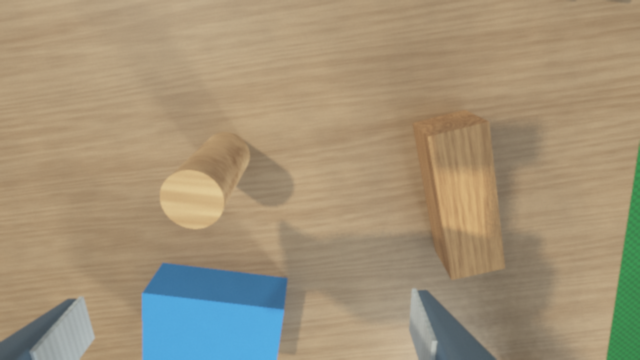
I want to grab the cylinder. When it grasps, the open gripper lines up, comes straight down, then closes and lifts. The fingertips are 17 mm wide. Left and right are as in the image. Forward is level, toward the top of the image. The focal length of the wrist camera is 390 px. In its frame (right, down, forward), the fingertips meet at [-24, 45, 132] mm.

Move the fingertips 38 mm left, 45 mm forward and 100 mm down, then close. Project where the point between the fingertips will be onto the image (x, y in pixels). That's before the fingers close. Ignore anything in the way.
[202, 121]

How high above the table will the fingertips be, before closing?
46 mm

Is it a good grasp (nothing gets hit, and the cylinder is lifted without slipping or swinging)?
No.

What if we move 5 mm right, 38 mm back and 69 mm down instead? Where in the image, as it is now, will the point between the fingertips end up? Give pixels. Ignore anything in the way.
[284, 285]

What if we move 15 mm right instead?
[293, 312]
